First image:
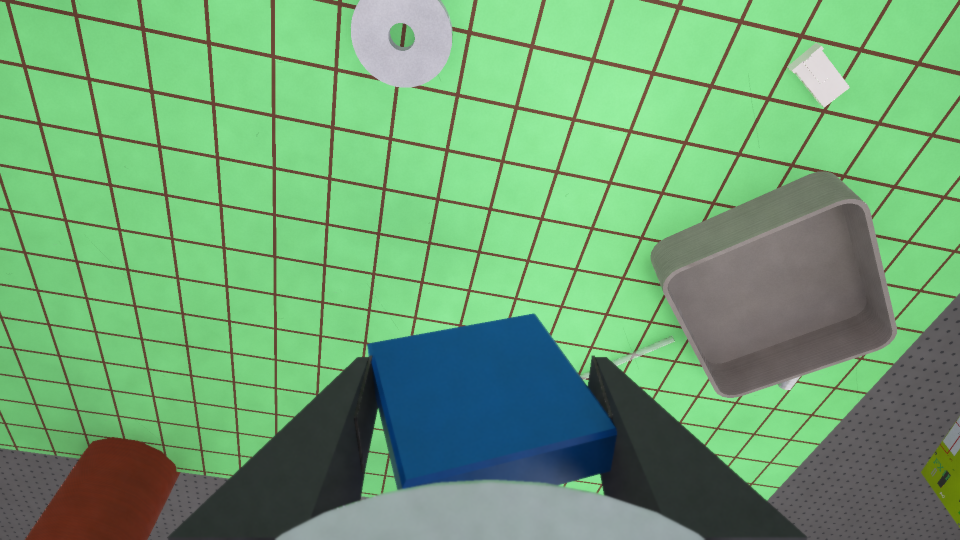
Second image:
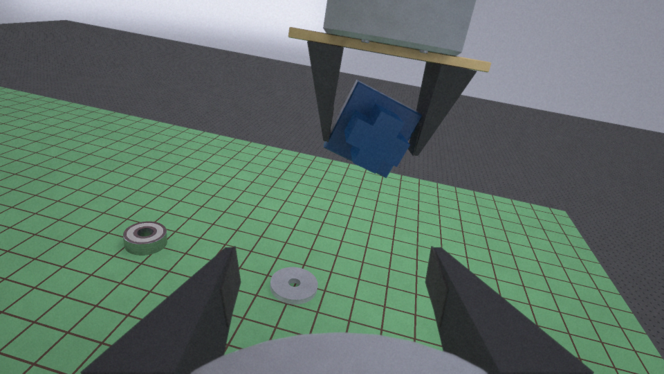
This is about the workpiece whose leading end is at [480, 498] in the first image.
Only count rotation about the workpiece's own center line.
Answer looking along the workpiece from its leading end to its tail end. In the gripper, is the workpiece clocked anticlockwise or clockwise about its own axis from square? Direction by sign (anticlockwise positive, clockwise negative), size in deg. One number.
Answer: -17.3

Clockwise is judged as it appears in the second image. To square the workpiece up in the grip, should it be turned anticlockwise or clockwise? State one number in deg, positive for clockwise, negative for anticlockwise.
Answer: -17.3

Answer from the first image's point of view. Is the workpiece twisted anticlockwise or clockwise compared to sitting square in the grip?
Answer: Anticlockwise
